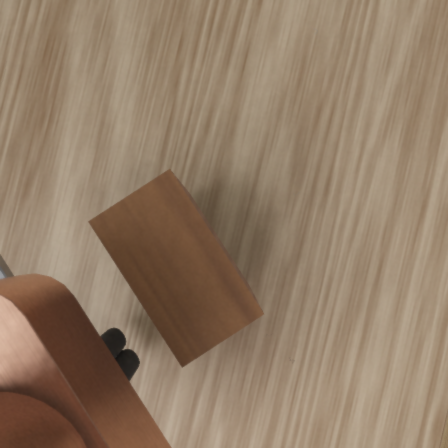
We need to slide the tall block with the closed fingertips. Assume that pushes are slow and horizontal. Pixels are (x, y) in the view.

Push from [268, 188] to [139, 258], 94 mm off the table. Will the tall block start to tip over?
Yes
